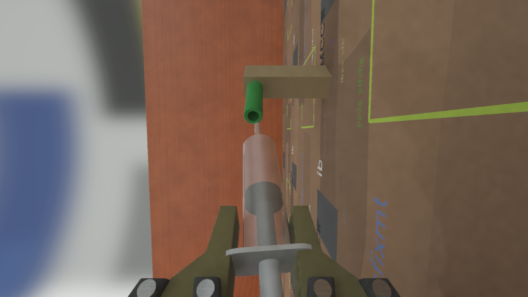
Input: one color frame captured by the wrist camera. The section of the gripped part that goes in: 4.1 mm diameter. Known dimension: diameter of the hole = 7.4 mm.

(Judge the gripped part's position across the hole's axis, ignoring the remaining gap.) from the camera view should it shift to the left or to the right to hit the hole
to the left
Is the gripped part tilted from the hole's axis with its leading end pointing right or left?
Left
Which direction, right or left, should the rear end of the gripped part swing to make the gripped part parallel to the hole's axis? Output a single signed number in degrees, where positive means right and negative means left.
-4
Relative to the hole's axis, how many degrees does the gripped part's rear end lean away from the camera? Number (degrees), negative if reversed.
0
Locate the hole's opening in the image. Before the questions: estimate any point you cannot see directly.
(253, 116)
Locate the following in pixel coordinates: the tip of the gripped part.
(257, 124)
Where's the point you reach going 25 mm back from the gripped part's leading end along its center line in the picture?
(259, 152)
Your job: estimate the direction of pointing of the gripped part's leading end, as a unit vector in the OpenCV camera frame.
[-0.07, -0.65, 0.75]
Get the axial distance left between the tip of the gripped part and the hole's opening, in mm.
9.2
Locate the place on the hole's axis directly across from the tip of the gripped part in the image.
(252, 124)
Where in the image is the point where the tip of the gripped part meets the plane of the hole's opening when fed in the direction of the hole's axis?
(257, 116)
